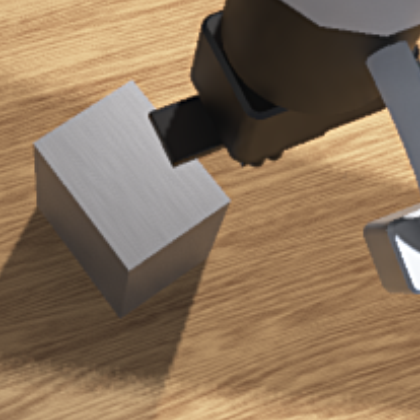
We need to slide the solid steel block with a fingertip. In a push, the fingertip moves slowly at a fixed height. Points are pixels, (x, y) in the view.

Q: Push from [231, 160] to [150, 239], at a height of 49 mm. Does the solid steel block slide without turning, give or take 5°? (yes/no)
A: no
